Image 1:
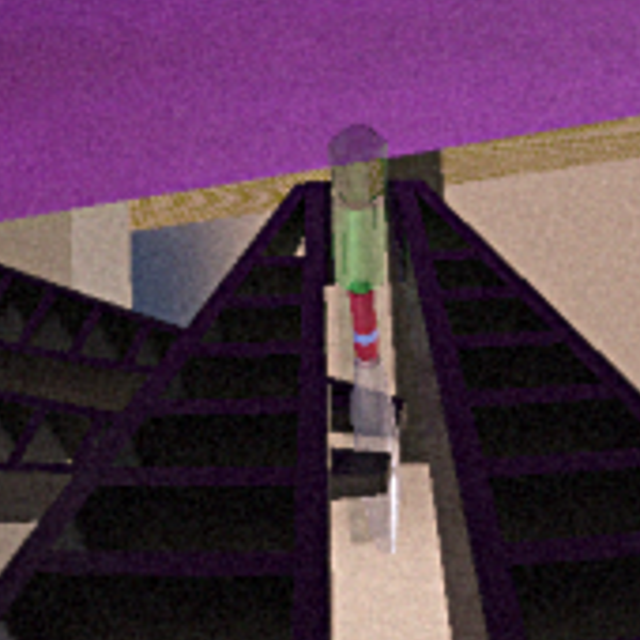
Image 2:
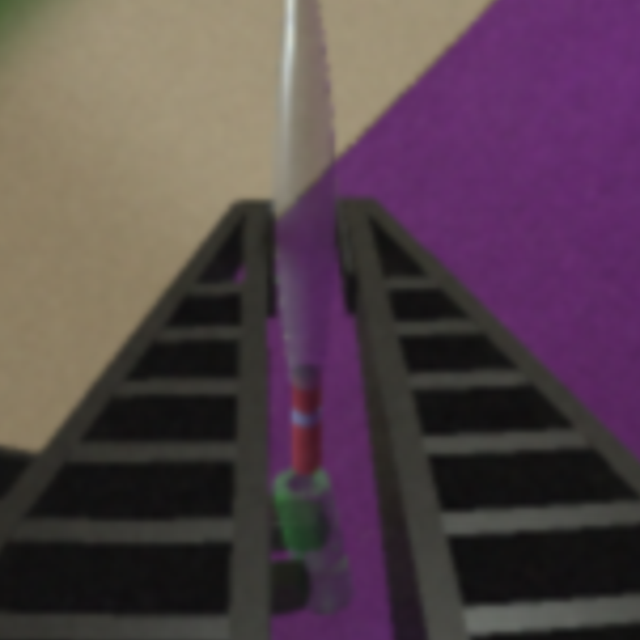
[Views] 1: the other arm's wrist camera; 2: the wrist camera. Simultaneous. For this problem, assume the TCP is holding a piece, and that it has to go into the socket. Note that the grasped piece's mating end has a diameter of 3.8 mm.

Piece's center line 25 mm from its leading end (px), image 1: (372, 401)
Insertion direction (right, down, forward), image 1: [-0.04, -0.91, -0.41]
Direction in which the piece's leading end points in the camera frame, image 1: [-0.11, -0.82, -0.56]
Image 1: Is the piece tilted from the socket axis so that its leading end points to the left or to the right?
Left
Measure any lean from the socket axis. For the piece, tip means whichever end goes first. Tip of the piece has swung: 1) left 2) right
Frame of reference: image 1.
1
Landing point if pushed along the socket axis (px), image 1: (360, 274)
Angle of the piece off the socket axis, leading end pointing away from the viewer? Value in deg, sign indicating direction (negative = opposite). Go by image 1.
-10
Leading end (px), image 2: (307, 467)
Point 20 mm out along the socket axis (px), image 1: (361, 388)
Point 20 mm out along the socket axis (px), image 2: (271, 361)
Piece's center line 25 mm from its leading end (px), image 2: (306, 306)
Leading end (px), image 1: (360, 287)
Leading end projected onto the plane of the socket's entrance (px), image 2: (310, 480)
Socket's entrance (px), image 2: (300, 481)
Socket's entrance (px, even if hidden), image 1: (360, 279)
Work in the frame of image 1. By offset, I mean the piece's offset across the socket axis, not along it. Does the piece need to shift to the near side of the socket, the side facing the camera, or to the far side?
near
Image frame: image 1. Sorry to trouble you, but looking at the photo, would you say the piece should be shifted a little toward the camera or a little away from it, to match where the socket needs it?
toward
